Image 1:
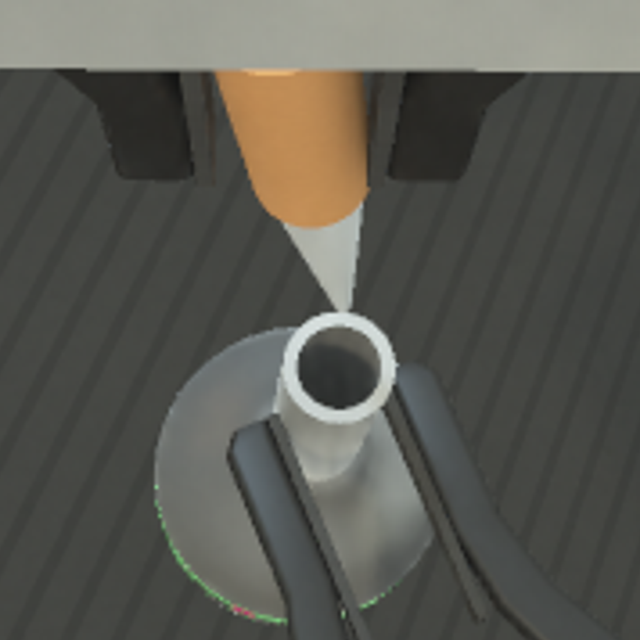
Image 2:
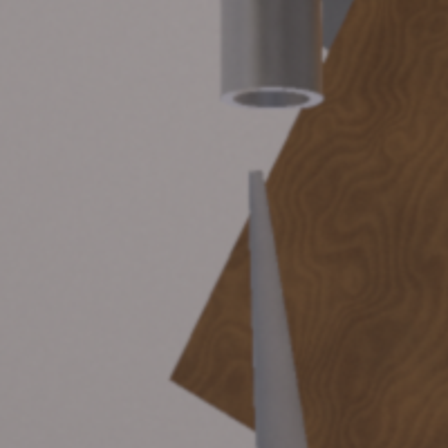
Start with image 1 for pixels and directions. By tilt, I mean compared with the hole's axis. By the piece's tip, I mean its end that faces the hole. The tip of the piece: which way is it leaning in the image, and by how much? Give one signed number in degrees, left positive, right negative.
-6°

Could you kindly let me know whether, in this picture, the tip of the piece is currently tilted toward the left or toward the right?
The tip is tilted toward the right.

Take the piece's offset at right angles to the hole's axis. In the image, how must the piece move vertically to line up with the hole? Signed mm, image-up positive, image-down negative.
-4.6 mm

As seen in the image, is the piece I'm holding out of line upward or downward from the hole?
upward

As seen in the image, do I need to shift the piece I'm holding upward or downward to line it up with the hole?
downward
